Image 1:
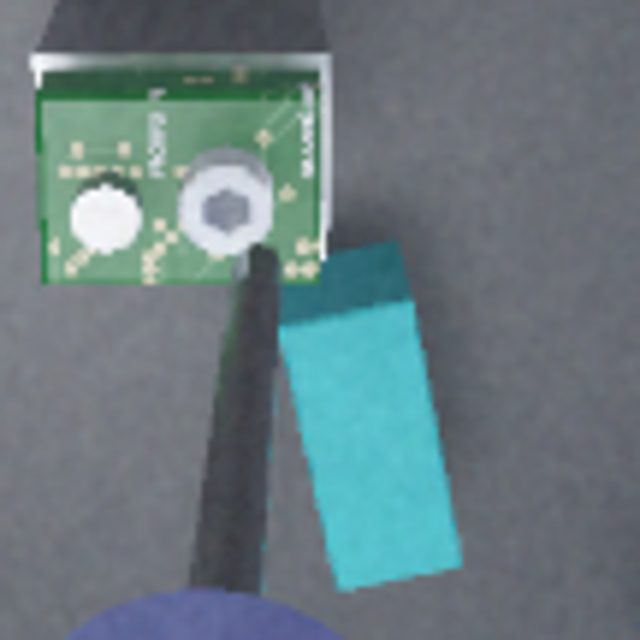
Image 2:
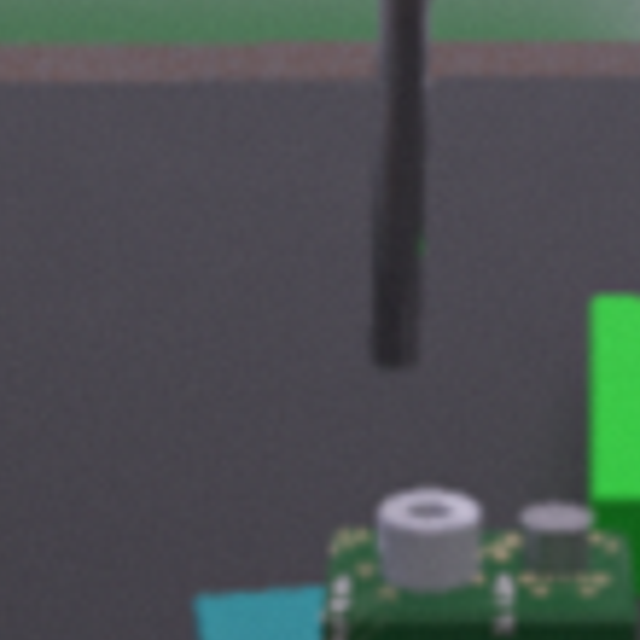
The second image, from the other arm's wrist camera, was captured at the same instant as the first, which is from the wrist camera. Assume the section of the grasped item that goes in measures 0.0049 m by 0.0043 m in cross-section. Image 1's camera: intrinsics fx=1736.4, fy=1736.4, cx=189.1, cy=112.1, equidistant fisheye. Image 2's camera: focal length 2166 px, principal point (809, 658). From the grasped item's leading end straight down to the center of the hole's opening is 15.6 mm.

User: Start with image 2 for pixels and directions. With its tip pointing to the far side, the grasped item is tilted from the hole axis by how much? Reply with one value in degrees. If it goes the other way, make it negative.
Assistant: +1
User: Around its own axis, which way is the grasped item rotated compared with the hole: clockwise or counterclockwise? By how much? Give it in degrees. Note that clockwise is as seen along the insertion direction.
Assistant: Can't tell exactly from this view: somewhere between 0° and 33° counterclockwise. I'd look again from closer, or from another side.
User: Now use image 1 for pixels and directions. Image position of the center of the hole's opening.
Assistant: (226, 211)
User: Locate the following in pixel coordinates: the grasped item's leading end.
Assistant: (258, 262)
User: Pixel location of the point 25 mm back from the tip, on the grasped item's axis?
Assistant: (248, 366)
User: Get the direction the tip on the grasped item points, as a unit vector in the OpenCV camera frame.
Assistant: [0.07, -0.27, 0.96]
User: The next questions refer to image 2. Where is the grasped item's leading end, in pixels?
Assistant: (394, 363)
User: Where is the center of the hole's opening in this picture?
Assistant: (429, 508)
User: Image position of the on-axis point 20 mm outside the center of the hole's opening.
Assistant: (426, 321)
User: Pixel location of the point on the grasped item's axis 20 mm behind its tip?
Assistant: (400, 164)
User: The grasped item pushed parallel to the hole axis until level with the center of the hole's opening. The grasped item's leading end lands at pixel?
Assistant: (397, 509)
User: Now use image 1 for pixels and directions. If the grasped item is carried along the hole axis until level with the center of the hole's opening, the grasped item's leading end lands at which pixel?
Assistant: (256, 209)
